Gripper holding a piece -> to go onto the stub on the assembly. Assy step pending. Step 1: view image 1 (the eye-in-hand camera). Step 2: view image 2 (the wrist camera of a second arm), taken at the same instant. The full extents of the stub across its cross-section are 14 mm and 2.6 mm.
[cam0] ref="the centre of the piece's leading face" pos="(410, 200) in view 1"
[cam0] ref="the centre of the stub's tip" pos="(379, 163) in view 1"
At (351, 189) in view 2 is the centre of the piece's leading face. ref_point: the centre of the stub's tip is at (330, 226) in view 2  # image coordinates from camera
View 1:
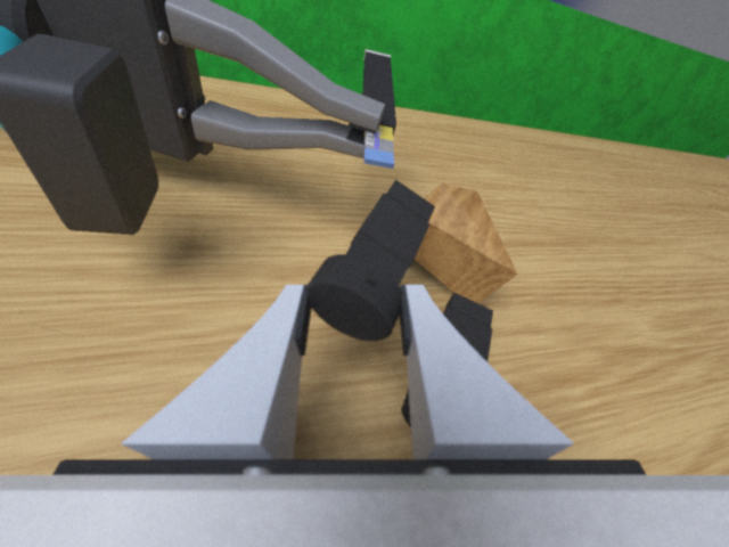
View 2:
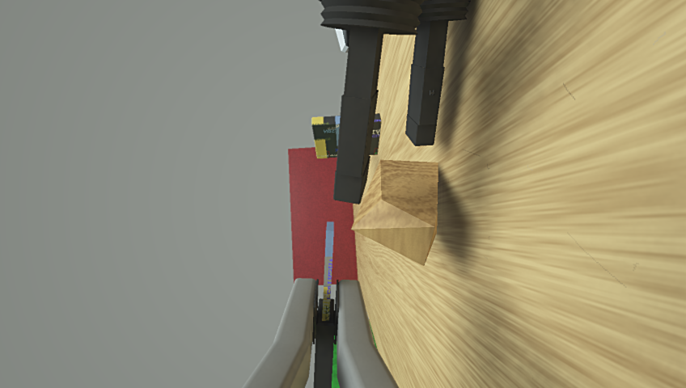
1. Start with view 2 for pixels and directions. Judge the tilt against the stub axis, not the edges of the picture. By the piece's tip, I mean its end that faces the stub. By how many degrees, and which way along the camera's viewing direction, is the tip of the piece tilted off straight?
23° away from the camera
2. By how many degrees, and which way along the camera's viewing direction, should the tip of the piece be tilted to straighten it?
23° toward the camera
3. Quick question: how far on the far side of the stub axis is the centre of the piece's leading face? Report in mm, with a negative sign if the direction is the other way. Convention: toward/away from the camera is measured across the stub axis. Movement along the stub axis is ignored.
17
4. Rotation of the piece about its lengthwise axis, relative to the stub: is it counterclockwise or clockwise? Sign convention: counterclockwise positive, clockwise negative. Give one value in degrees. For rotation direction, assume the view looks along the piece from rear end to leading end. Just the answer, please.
-12
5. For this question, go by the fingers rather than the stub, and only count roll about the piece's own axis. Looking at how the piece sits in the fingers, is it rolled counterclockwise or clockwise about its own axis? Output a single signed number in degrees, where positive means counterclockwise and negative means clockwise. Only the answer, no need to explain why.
-24
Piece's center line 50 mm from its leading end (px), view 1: (368, 274)
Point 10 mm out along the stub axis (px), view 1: (379, 176)
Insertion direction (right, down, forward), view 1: [0.02, -0.79, 0.61]
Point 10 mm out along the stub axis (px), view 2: (331, 198)
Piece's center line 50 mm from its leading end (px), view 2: (366, 55)
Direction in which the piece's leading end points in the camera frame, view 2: [-0.08, 0.86, 0.51]
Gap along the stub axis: 12 mm
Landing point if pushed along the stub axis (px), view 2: (349, 217)
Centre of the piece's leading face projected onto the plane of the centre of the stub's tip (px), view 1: (408, 184)
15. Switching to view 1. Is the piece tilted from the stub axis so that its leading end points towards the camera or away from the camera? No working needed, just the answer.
Away
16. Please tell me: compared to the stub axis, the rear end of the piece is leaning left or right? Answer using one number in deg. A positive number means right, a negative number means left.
-22
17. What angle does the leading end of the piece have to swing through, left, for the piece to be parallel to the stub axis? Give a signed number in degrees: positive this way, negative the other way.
22
